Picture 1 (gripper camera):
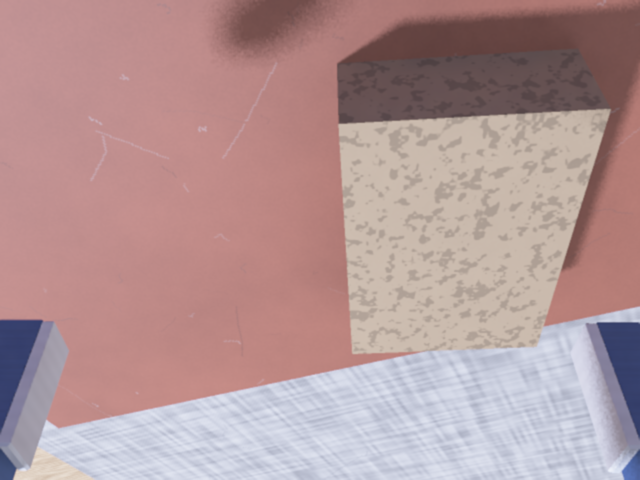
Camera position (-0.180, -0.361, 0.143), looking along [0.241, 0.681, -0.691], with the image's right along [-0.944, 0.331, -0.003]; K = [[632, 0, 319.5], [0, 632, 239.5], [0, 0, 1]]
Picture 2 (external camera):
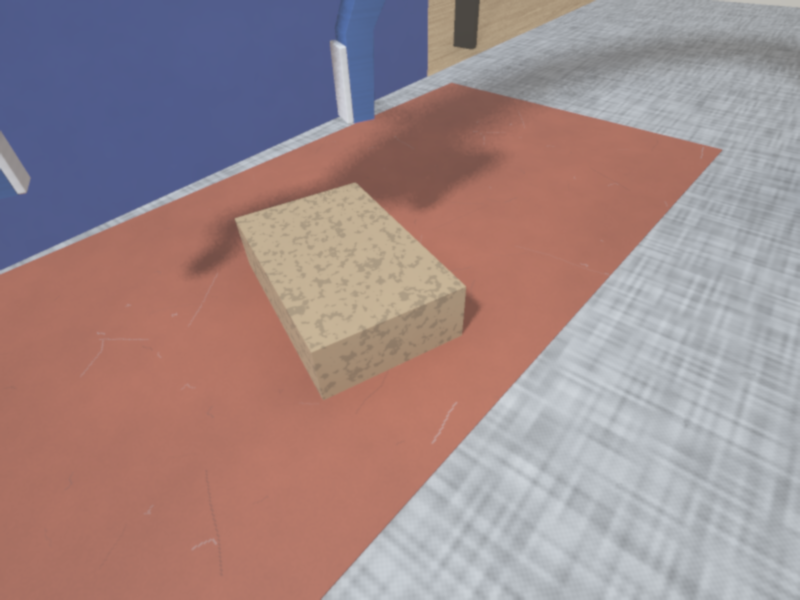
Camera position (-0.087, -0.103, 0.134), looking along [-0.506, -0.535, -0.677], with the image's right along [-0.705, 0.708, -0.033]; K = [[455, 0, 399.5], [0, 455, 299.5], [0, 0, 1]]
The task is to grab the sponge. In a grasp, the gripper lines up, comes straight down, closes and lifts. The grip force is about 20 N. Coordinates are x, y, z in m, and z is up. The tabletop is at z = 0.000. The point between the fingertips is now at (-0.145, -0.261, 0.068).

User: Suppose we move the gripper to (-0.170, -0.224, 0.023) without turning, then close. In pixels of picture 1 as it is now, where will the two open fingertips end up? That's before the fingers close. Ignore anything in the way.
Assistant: (261, 258) and (632, 260)

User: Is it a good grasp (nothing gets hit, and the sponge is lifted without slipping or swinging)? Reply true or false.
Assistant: true
